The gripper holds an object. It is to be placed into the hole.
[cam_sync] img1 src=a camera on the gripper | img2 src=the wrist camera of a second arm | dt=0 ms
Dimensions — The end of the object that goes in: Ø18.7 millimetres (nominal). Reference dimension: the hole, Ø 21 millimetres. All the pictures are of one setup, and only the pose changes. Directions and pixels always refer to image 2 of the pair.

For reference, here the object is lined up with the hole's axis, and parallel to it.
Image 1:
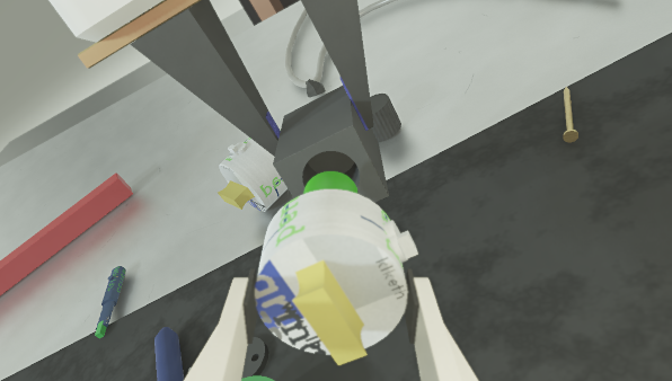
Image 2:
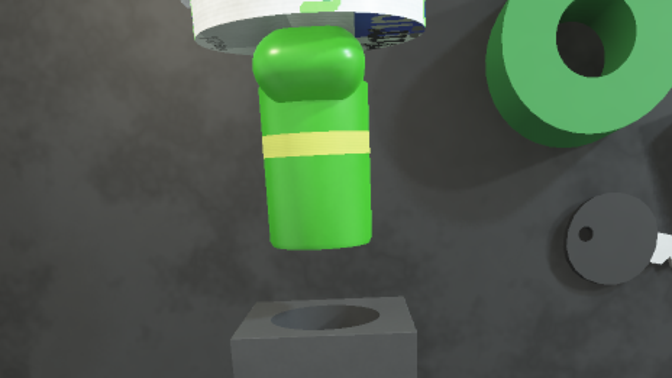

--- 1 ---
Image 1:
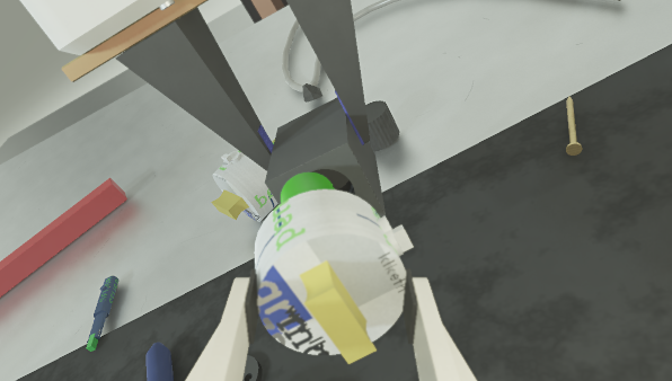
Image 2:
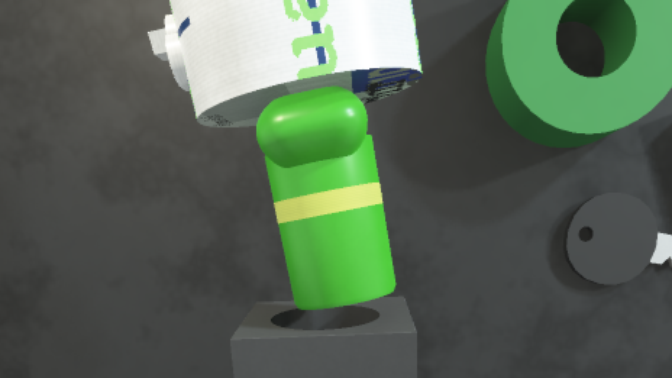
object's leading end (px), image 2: [346, 298]
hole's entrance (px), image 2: [325, 316]
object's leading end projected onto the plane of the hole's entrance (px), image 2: [346, 321]

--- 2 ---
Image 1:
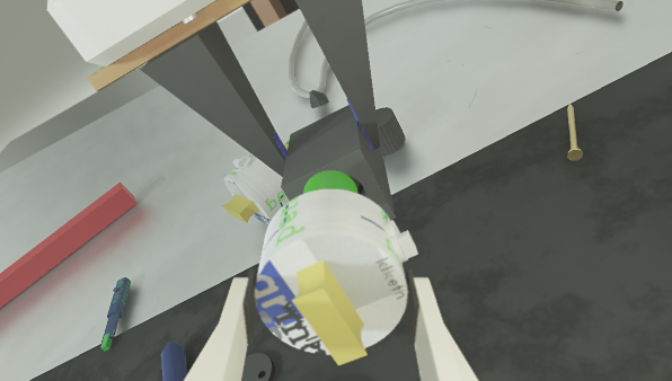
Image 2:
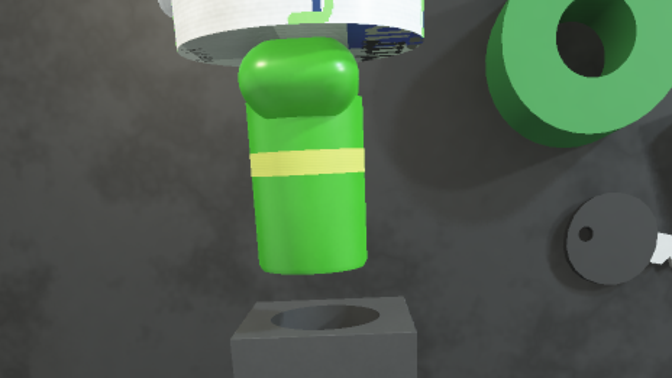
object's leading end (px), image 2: [313, 266]
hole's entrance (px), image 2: [325, 316]
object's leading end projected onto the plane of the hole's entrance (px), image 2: [317, 327]

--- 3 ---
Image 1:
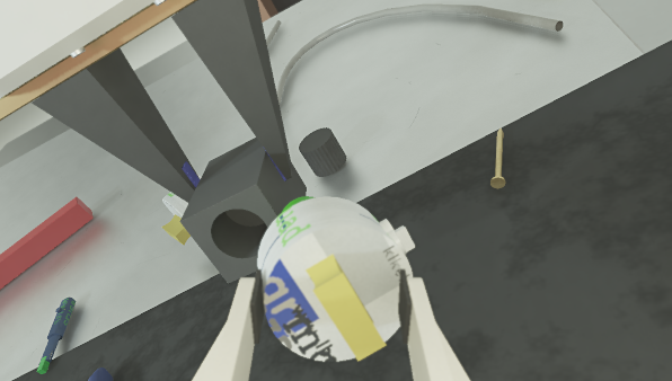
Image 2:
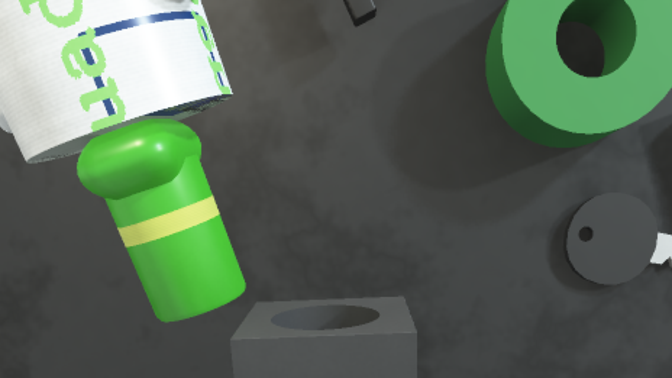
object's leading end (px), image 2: [203, 303]
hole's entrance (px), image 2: [325, 316]
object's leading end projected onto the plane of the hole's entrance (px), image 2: [204, 315]
